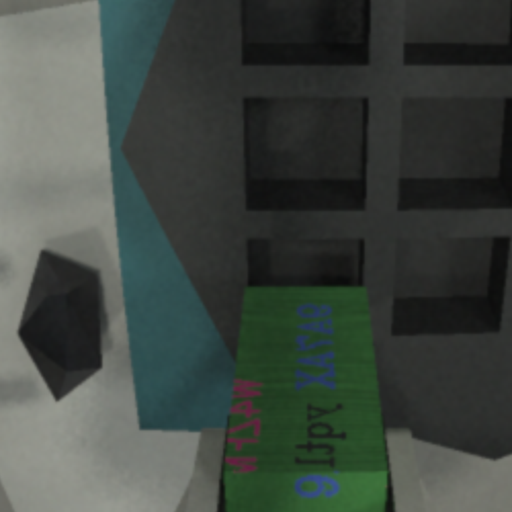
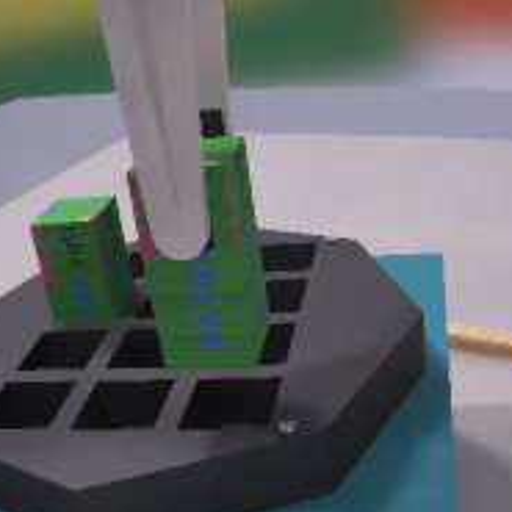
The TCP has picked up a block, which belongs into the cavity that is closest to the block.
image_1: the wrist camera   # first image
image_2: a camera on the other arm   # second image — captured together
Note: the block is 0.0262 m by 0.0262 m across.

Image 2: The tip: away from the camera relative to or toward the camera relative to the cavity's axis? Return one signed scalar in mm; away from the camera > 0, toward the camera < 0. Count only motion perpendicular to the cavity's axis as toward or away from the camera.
0
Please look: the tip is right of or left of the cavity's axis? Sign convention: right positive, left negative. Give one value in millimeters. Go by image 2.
0
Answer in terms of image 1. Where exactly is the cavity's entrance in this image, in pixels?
(305, 289)
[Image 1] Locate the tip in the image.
(305, 336)
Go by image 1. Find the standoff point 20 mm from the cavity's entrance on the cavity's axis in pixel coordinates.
(305, 335)
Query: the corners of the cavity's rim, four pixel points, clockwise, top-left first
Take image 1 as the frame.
(246, 238), (364, 238), (361, 336), (249, 336)
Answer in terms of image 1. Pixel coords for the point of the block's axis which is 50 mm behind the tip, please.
(305, 491)
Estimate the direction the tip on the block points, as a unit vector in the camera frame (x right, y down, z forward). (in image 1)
[0.00, -0.31, 0.95]
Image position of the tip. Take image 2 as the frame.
(220, 345)
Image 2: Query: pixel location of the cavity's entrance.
(231, 402)
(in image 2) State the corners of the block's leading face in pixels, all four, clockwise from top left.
(188, 325), (270, 321), (256, 367), (166, 370)
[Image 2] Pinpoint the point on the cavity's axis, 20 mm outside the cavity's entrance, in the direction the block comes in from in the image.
(220, 346)
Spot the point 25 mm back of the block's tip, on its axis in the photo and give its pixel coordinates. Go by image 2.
(206, 268)
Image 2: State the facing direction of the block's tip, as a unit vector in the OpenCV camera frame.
[0.08, 0.88, 0.46]
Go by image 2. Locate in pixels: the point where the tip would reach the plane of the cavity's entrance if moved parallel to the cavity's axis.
(231, 402)
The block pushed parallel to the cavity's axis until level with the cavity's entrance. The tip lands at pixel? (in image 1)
(305, 289)
